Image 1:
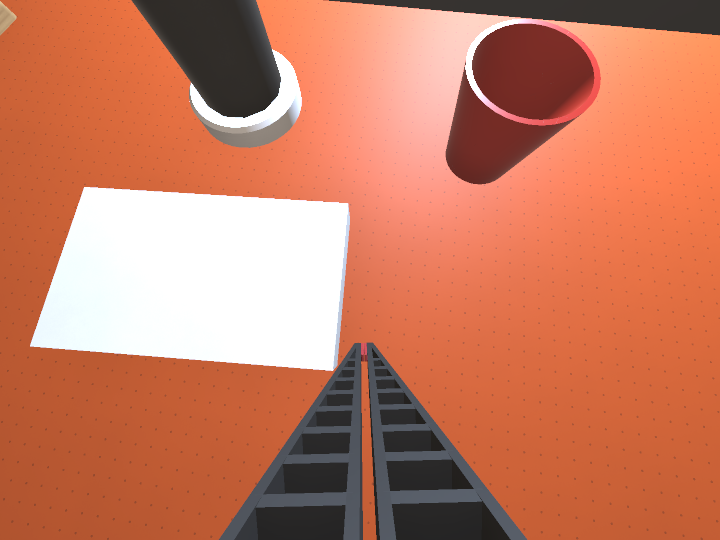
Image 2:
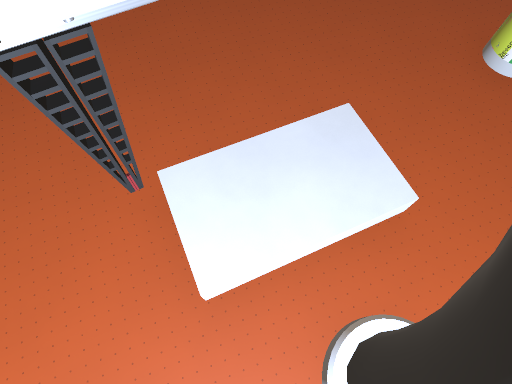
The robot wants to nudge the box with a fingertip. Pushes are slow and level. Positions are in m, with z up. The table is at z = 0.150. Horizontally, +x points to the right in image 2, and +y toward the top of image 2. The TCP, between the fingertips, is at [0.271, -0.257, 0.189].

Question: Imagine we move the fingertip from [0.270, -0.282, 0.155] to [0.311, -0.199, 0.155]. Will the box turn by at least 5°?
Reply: Yes.
